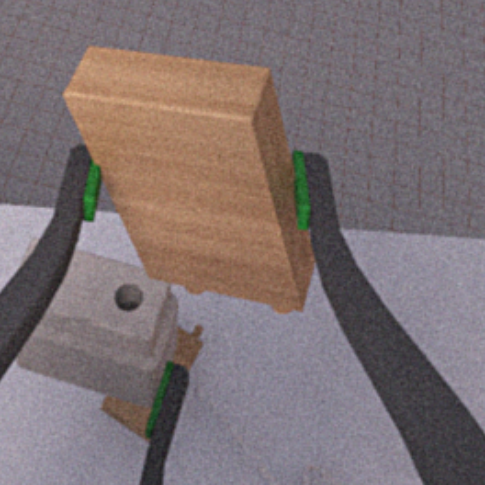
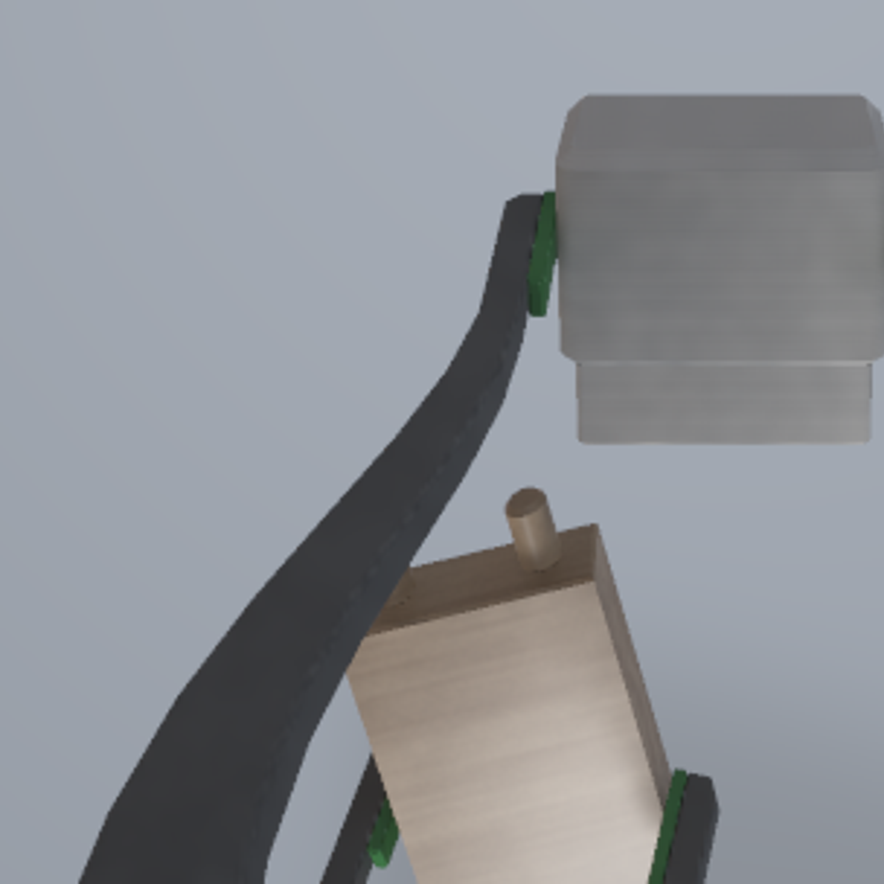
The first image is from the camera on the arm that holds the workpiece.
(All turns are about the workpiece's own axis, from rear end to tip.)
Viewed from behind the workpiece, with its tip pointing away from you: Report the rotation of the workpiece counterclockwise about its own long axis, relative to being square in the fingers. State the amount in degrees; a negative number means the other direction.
-17.1
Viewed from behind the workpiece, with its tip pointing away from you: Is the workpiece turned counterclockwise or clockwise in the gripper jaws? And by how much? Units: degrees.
17.1 degrees clockwise
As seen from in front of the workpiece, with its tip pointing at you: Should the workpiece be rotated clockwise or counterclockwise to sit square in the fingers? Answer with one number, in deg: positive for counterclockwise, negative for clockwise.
-17.1
